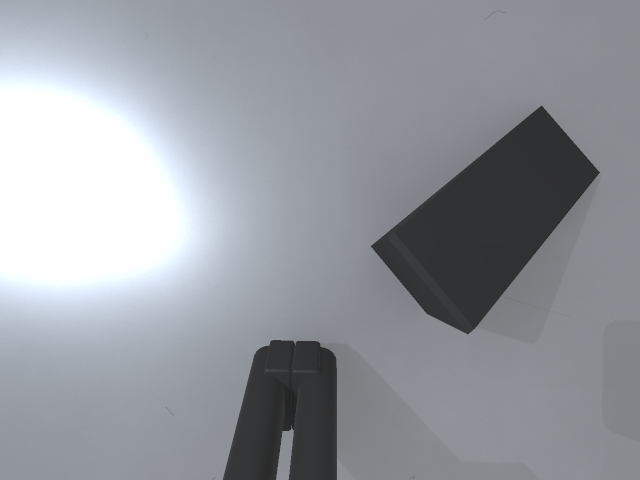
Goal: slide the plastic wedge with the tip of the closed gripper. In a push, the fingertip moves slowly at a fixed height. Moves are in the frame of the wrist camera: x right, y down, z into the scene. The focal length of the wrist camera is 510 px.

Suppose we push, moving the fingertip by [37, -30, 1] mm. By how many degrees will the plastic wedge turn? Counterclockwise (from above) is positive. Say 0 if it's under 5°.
0

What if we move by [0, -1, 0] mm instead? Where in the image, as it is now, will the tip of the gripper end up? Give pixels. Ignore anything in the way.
[295, 365]

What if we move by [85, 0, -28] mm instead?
[628, 397]

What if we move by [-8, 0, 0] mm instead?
[269, 368]
